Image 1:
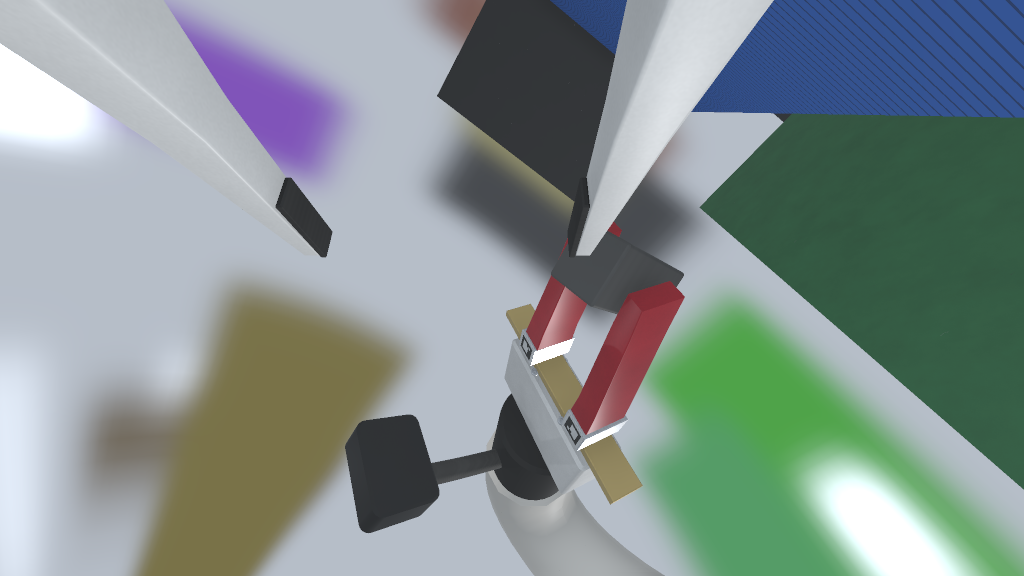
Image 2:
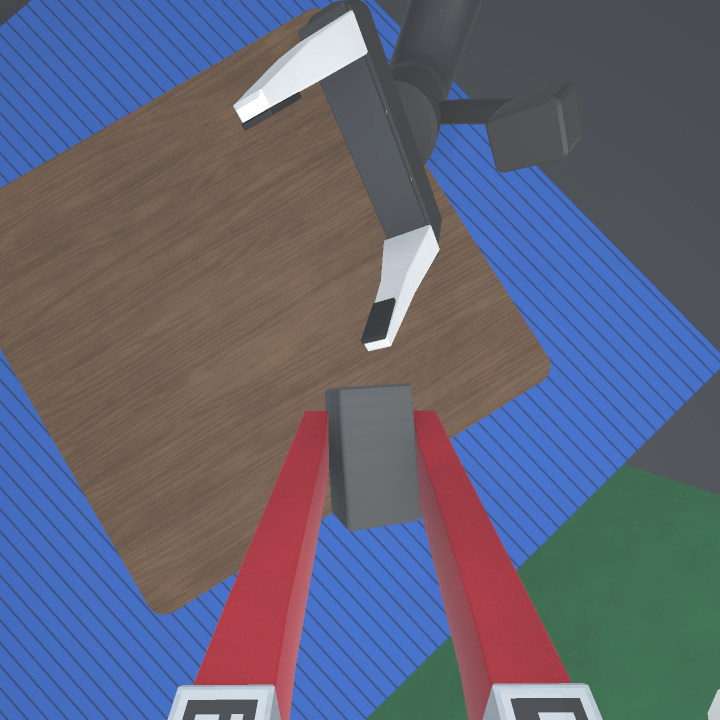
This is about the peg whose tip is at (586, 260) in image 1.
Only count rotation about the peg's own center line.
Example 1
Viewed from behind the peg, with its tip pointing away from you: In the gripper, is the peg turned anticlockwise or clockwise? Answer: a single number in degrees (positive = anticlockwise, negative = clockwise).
-15
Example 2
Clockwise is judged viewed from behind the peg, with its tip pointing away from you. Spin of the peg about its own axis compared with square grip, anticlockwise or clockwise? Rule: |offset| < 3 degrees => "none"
clockwise
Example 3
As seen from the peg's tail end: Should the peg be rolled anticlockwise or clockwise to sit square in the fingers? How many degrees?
anticlockwise, 15 degrees
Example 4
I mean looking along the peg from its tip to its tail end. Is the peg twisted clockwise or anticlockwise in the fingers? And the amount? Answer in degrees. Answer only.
anticlockwise, 15 degrees
